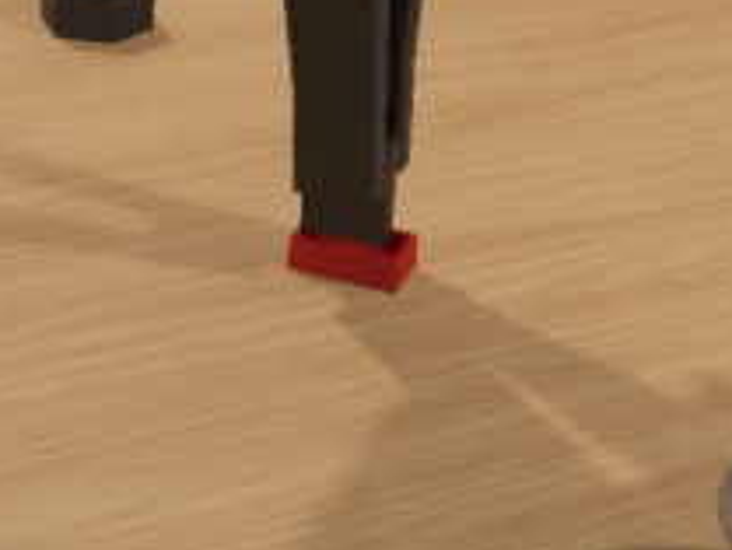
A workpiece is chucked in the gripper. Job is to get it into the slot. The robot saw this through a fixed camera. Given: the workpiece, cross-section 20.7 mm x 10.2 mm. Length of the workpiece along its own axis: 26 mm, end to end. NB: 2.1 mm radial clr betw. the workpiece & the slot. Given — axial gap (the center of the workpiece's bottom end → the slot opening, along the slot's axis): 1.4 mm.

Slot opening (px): (354, 235)
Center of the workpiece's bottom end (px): (345, 229)
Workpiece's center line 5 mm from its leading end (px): (347, 211)
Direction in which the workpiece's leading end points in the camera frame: [-0.03, 0.92, 0.40]
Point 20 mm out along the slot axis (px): (360, 160)
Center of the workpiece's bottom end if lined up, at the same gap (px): (354, 230)
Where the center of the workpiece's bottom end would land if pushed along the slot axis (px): (345, 234)
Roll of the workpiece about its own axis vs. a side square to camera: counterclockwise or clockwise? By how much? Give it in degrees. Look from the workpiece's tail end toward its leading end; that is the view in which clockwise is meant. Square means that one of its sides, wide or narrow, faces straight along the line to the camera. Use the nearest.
Clockwise, 18°
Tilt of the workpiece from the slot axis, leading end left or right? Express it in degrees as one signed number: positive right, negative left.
0
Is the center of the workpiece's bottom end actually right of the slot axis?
No
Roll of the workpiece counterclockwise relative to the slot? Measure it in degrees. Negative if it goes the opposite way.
0
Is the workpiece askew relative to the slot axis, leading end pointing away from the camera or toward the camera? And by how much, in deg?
0°
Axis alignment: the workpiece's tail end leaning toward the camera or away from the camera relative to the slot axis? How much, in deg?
0°
